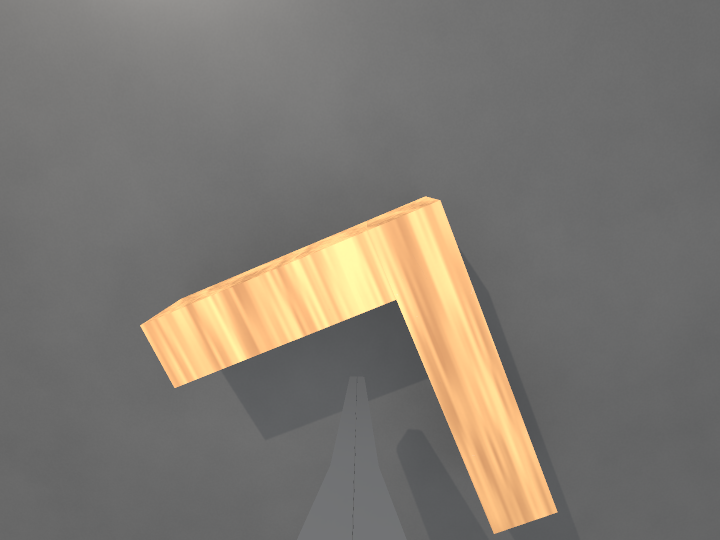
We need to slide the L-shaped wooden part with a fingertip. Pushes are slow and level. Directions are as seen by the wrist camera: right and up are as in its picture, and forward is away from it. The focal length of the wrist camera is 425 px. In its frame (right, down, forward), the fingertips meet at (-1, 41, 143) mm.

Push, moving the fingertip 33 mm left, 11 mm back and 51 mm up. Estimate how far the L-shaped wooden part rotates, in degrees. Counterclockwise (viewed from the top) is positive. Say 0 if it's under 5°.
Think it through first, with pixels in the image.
The push goes from (356, 393) to (251, 238).
In the image, it goes mostly up.
The center of mass is at (387, 337). Projected to the push's height, it's at (388, 349).
The push's line passes left of the center of mass.
Pushing up, left of the center of mass, turns it clockwise.
Answer: -15

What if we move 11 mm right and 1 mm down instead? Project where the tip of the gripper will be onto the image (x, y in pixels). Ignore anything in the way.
(388, 397)

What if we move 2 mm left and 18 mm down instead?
(350, 446)

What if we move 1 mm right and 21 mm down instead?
(358, 456)

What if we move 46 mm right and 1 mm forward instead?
(491, 392)
